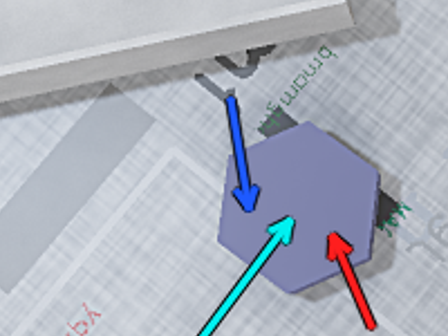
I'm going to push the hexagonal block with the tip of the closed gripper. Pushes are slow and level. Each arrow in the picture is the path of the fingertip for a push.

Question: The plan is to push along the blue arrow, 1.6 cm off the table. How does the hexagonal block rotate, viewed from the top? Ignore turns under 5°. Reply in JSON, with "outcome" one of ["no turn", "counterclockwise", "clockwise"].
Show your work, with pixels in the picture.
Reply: The push goes from (230, 99) to (248, 207).
In the picture, it goes mostly down.
The center of mass is at (300, 208).
The push's line passes left of the center of mass.
Pushing down, left of the center of mass, turns it counterclockwise.
Answer: {"outcome": "counterclockwise"}
